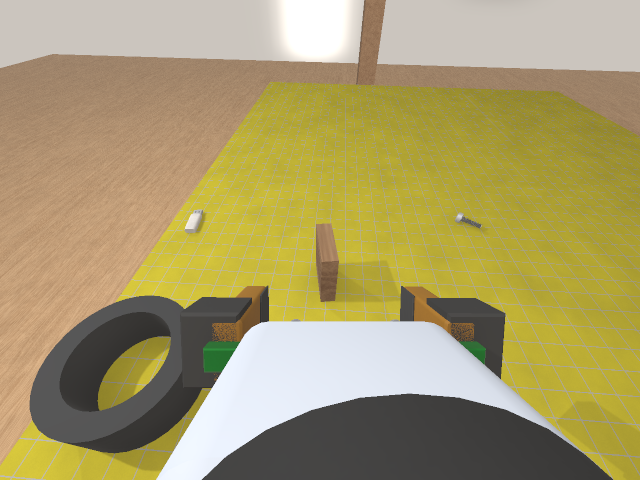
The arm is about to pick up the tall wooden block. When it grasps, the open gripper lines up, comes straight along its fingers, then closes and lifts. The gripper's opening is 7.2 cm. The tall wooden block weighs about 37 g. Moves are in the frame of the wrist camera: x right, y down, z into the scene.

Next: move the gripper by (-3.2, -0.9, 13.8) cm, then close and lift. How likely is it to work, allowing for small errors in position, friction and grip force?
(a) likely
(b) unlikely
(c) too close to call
b
